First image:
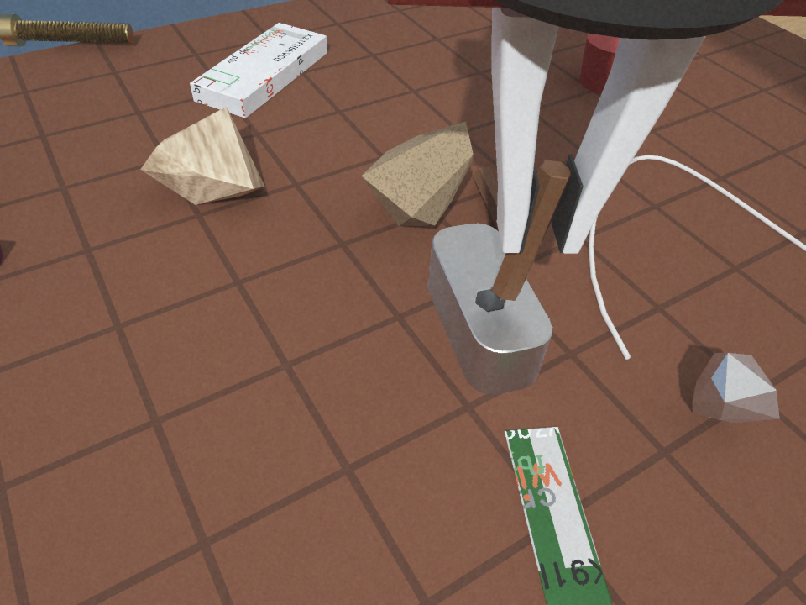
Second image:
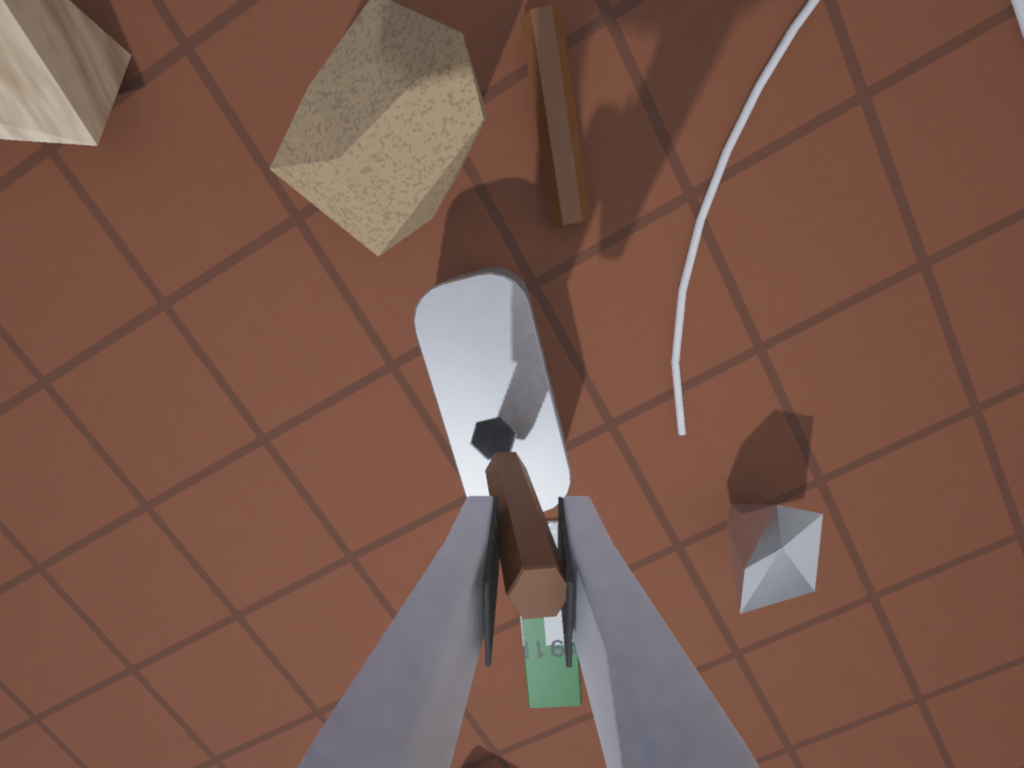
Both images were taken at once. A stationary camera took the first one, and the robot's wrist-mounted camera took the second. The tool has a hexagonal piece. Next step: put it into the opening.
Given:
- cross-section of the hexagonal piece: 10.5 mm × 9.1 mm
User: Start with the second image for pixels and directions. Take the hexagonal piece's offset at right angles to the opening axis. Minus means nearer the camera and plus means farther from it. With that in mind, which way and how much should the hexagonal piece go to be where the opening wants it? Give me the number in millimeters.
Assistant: -4 mm

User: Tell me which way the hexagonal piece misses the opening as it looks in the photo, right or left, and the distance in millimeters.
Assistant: Right, 4 millimeters

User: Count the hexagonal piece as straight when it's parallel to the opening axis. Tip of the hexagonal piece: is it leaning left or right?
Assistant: Left.

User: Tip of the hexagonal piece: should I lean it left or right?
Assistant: Right.

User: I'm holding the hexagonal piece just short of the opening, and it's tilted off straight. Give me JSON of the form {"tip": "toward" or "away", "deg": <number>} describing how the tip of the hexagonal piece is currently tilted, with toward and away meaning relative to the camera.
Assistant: {"tip": "away", "deg": 4}

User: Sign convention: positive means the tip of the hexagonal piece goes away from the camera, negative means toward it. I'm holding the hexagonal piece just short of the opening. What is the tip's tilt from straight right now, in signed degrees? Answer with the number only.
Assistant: 4

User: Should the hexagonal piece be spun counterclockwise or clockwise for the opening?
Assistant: Counterclockwise
